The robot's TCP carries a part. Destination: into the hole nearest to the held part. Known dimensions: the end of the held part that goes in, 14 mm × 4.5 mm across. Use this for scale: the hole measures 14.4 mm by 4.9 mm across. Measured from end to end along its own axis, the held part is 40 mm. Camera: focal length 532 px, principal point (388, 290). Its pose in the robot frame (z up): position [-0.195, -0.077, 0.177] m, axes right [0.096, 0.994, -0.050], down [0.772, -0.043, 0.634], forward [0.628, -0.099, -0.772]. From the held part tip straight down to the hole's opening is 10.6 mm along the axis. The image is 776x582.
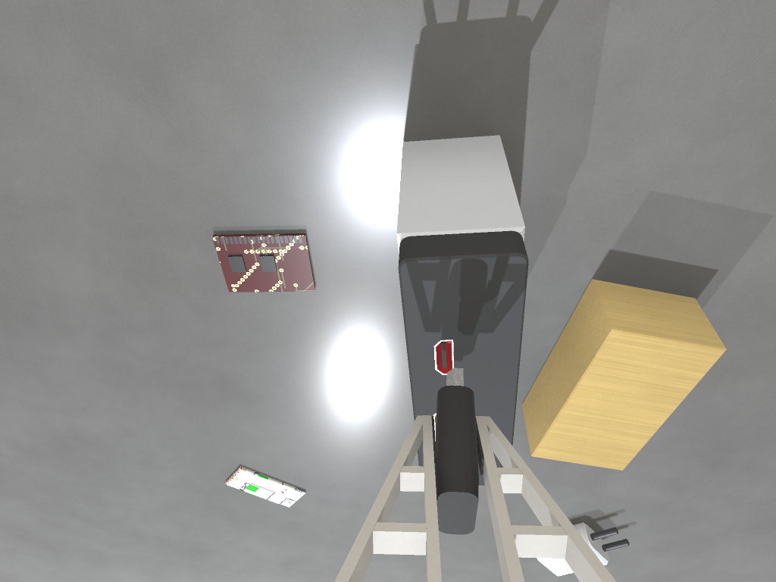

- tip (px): (453, 384)
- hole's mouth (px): (444, 357)
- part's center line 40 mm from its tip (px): (456, 512)
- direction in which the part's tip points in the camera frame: [0.08, -0.61, 0.79]
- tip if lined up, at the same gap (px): (445, 384)
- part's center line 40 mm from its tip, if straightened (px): (461, 515)
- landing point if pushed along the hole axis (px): (452, 357)

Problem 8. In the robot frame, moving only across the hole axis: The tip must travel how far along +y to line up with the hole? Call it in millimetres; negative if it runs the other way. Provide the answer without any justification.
-2.5

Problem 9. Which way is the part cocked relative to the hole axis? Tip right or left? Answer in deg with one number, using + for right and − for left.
2

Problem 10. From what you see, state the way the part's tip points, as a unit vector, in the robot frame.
[0.03, 0.03, -1.00]

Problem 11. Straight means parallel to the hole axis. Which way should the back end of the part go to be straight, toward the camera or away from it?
Away from the camera, by 2°.

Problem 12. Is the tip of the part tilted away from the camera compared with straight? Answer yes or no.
yes

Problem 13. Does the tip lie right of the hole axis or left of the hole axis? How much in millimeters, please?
right, 2.5 mm

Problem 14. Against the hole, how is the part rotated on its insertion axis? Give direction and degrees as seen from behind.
Clockwise 4°

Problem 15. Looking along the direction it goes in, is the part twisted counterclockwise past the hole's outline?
No.
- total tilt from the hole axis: 2°
